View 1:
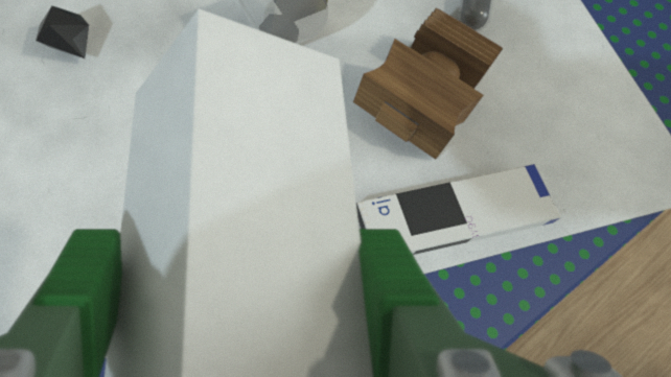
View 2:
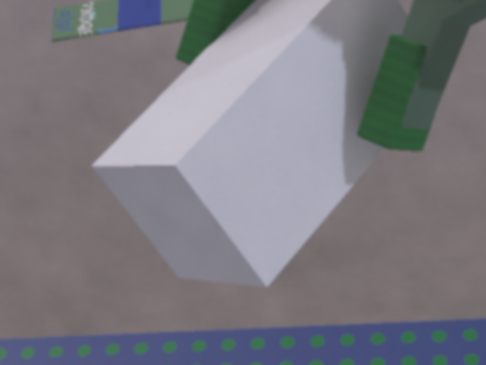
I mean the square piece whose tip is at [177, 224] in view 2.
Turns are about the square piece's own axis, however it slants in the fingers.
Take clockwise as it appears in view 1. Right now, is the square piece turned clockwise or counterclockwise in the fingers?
clockwise

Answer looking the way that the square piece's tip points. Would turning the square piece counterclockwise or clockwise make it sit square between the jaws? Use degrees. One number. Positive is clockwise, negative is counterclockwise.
-28.9

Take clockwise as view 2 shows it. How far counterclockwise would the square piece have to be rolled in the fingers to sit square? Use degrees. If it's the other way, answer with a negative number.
-28.9
